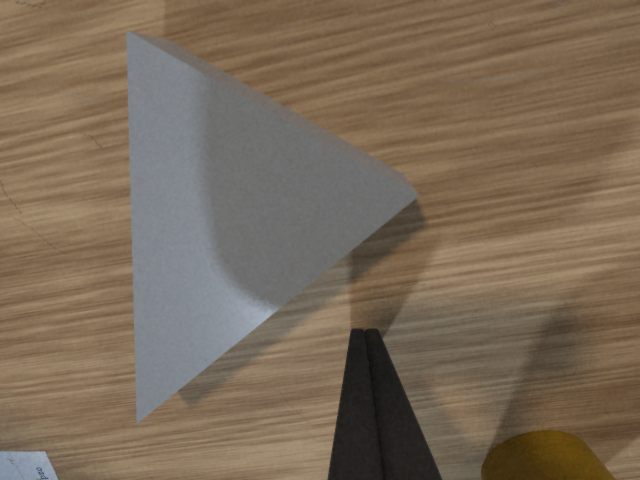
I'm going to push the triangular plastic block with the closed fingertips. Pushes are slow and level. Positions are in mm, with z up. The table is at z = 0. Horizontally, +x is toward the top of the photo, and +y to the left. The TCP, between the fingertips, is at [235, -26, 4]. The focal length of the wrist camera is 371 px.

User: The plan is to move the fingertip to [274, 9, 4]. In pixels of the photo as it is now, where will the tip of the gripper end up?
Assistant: [254, 240]

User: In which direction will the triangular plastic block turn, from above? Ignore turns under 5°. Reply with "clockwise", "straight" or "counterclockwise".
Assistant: straight

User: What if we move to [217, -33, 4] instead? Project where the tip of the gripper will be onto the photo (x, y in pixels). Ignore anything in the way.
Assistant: [381, 387]

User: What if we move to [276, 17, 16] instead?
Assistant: [219, 252]

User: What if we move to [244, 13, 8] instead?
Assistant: [247, 329]
